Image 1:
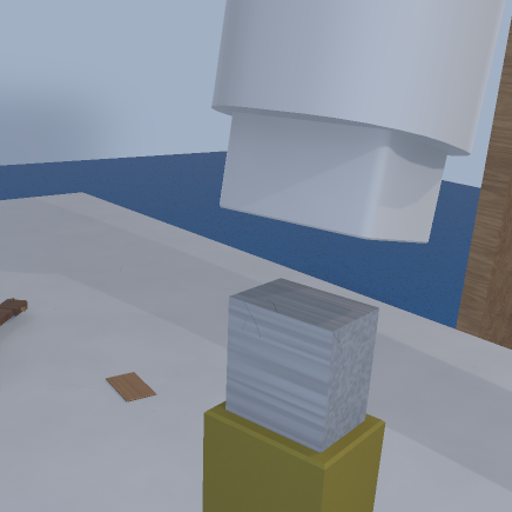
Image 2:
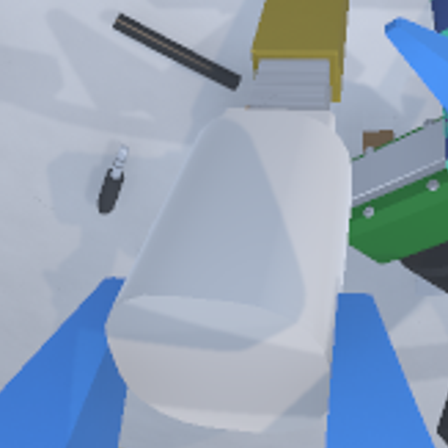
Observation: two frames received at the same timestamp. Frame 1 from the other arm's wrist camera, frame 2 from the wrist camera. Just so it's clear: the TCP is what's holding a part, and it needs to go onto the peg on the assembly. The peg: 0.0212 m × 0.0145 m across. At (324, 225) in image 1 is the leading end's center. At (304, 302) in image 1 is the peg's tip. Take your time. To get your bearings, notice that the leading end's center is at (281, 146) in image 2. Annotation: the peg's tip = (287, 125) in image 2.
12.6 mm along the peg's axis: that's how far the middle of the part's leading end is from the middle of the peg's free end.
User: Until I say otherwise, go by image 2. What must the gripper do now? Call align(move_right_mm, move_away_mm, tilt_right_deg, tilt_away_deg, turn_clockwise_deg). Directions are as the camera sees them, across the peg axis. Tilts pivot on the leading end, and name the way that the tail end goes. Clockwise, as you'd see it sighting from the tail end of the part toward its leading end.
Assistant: align(0.8, 4.0, 4, 11, 0)
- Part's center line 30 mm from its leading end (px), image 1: (359, 33)
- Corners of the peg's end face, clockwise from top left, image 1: (228, 296), (280, 277), (379, 307), (332, 331)
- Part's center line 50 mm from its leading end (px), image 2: (244, 273)
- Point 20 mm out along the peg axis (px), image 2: (279, 176)
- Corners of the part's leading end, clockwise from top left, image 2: (224, 107), (334, 110), (337, 182), (233, 178)
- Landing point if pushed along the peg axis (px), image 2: (287, 115)
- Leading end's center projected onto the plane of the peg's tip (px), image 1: (318, 296)
